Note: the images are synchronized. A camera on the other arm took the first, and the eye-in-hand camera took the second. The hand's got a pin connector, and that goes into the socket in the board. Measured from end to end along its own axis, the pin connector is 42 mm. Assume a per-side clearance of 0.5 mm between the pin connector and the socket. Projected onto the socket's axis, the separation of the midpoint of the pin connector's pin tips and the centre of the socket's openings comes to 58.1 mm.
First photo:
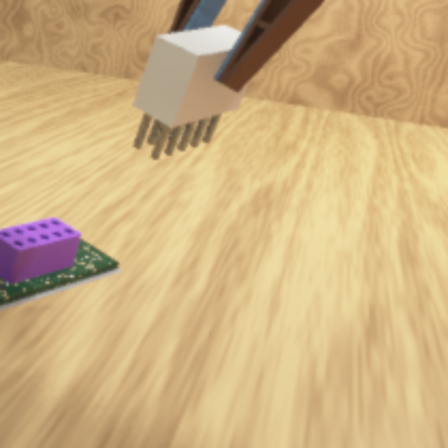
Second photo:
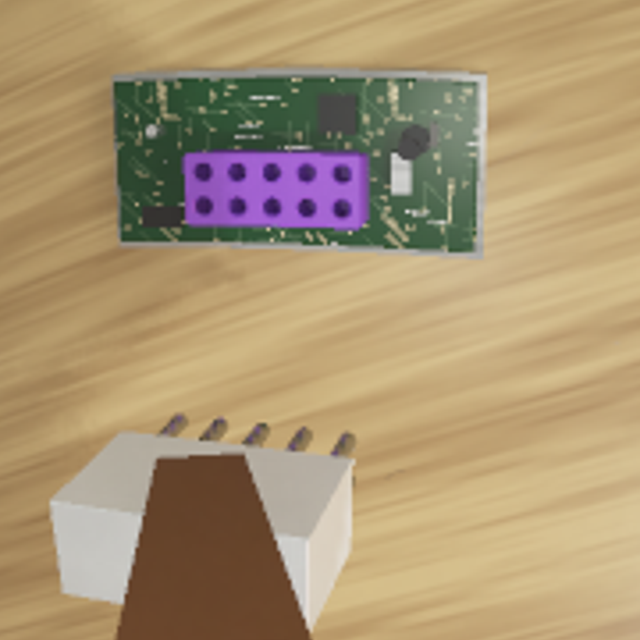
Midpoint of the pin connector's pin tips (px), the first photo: (172, 144)
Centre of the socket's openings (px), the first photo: (37, 232)
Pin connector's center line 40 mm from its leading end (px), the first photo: (210, 45)
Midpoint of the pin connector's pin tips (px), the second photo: (262, 450)
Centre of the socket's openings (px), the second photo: (271, 189)
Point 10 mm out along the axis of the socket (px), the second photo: (262, 193)
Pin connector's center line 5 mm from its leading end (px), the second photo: (254, 461)
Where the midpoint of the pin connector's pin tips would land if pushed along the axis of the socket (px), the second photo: (311, 372)
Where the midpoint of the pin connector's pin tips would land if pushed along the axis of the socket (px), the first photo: (130, 278)

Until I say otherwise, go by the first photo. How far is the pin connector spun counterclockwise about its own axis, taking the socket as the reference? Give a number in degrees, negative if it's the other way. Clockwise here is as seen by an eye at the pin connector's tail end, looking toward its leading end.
0.0

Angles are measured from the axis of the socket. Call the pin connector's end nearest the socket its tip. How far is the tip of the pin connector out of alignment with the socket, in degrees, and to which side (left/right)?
2.4 degrees, left

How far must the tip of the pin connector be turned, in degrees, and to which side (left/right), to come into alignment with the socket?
2.4 degrees, right

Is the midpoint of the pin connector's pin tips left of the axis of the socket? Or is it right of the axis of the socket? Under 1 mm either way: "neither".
Right

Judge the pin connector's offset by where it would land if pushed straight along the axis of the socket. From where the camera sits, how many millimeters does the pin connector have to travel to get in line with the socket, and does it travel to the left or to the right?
40.9 mm, to the left

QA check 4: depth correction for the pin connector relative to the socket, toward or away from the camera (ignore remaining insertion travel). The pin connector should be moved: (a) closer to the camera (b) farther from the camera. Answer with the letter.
b

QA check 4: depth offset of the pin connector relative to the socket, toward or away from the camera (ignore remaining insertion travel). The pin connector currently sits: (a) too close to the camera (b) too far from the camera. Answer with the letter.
a

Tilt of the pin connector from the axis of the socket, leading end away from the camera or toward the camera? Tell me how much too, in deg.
Away, 9.2 degrees

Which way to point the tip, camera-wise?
Toward the camera.

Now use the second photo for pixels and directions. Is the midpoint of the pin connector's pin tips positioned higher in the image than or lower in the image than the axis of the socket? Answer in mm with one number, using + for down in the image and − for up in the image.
42.3

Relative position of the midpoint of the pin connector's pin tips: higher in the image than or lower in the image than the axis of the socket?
Lower

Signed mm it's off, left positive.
-11.1 mm

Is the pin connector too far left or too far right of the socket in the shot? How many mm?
Right, 11.1 mm
